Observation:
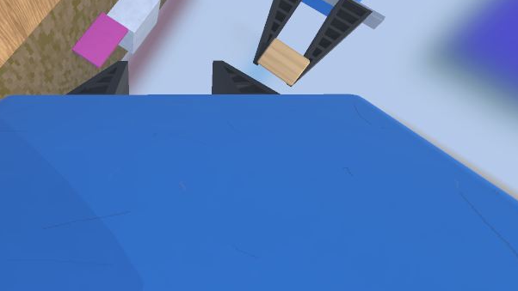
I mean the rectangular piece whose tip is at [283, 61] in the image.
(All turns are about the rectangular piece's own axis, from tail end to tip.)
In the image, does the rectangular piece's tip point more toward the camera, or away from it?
toward
